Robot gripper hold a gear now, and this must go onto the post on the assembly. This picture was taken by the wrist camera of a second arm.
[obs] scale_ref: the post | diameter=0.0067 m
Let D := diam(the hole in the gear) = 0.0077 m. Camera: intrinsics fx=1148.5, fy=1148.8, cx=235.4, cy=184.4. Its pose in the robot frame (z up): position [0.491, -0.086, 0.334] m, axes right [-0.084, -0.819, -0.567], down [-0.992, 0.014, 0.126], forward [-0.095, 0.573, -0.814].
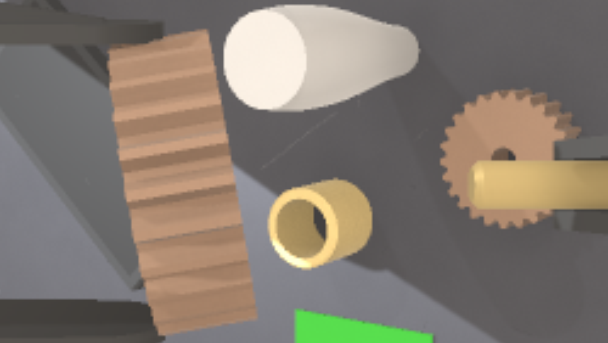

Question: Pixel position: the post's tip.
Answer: [471, 184]

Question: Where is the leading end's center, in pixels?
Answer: [232, 174]

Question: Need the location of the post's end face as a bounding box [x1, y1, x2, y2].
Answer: [467, 168, 474, 201]

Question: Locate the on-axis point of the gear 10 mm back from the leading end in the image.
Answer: [161, 186]

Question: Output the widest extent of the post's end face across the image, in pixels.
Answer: 33 px

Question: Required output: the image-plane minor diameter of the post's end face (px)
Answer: 7 px

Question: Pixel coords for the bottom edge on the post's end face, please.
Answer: [471, 201]

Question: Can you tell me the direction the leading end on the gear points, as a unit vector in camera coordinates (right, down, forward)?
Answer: [0.99, -0.17, 0.01]

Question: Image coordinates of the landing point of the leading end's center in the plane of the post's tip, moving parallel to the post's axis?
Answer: [472, 174]

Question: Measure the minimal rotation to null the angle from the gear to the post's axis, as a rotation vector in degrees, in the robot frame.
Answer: [-1, 6, -8]

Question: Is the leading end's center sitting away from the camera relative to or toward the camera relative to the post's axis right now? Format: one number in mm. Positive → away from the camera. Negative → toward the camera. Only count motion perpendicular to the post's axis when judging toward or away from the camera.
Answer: -0.6

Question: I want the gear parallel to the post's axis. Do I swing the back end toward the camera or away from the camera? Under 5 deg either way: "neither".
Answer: neither

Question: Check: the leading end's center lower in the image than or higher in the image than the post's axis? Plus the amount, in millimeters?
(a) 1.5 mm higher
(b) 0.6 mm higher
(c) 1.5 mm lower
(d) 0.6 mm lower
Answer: a

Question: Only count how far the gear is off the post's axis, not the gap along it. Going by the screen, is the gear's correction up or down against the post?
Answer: The correction is down on the screen.

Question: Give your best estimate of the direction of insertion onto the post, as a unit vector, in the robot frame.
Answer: [-0.09, -0.81, -0.58]

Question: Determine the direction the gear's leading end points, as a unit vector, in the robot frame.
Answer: [0.09, -0.80, -0.59]

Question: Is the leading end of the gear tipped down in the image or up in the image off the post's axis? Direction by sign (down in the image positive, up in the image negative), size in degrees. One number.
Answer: -9.9

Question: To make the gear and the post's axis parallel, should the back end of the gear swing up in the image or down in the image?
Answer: up

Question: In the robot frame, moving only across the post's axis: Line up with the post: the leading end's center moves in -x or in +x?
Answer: -x
